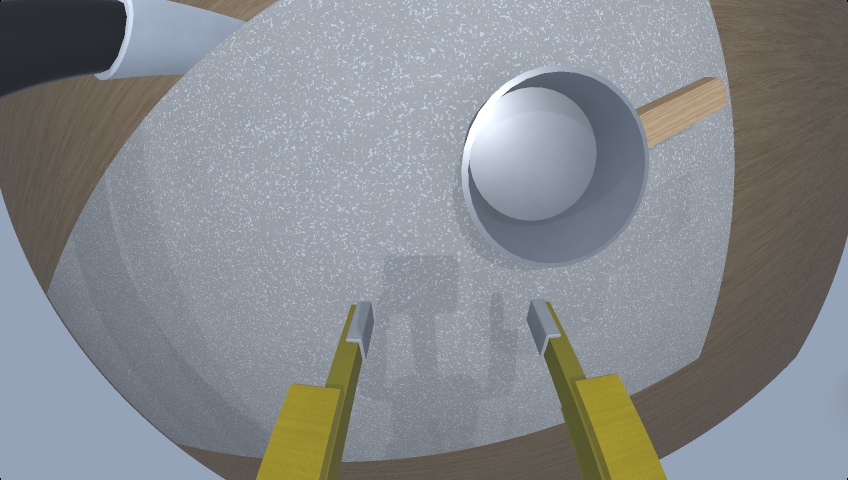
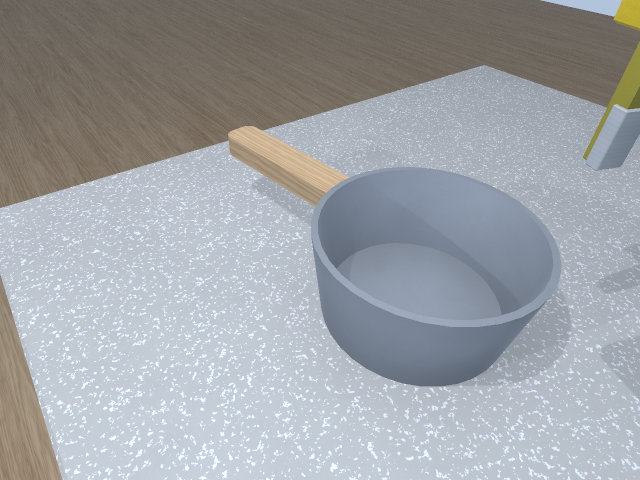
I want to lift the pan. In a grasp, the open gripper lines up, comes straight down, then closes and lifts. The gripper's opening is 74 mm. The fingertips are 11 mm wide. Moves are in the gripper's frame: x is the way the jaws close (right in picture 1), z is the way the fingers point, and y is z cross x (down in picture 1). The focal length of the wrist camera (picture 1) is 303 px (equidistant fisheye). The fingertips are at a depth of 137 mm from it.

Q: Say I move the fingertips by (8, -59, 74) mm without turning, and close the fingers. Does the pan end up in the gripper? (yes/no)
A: yes

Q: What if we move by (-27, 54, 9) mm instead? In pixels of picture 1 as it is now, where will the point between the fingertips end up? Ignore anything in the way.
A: (402, 371)

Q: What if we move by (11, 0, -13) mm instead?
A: (478, 330)

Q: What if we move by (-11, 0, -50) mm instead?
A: (427, 404)

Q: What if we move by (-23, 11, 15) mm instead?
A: (406, 310)
